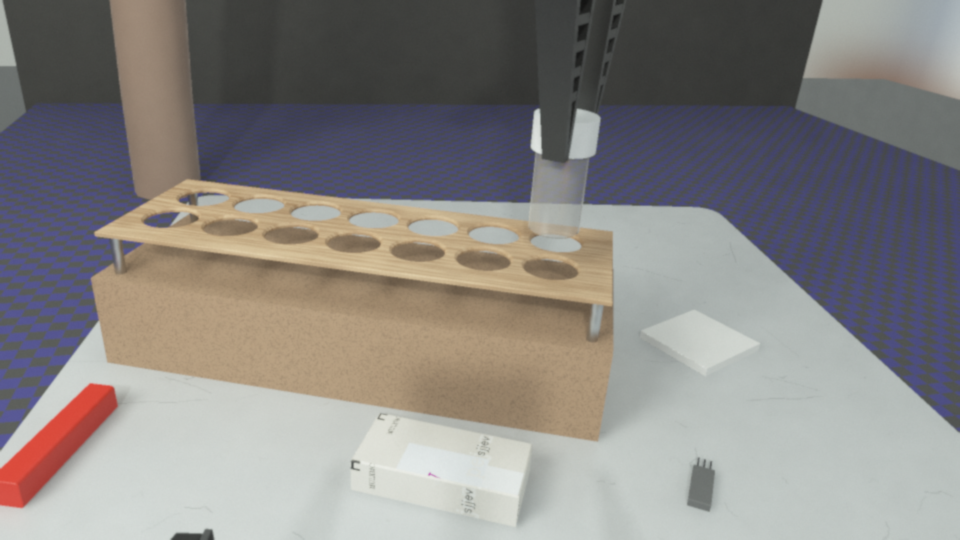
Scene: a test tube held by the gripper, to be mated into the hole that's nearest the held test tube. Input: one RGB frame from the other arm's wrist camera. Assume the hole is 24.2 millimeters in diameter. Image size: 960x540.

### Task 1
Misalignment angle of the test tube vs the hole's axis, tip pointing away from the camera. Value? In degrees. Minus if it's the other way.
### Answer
0

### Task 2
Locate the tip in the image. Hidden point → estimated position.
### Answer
[553, 229]

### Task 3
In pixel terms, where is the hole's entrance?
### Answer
[551, 266]

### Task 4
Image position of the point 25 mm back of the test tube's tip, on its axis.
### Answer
[560, 173]

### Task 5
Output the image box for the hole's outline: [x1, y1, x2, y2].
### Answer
[523, 255, 578, 279]

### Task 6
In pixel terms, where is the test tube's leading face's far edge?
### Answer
[554, 221]

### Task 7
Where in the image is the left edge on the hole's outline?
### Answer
[523, 263]

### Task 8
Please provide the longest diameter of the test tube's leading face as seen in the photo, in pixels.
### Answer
46 px

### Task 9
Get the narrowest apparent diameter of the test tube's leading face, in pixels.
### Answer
17 px

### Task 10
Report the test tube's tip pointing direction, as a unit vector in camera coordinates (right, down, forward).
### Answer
[-0.06, 0.90, 0.43]

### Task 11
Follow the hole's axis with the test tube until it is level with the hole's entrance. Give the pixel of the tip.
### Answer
[549, 266]

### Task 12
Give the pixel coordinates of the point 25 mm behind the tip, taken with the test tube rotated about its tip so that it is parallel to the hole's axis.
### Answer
[560, 173]
